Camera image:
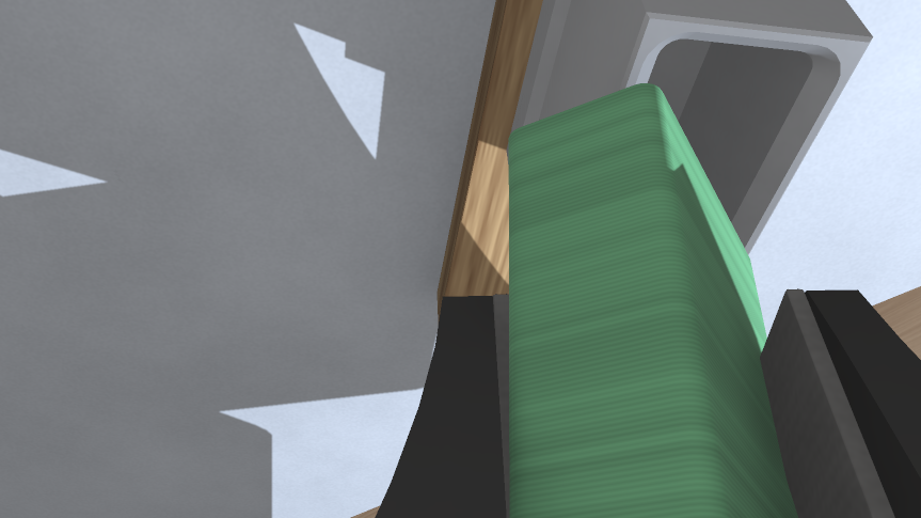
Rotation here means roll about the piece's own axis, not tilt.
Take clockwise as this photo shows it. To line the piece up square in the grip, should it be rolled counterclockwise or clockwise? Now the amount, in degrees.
Clockwise, 29°
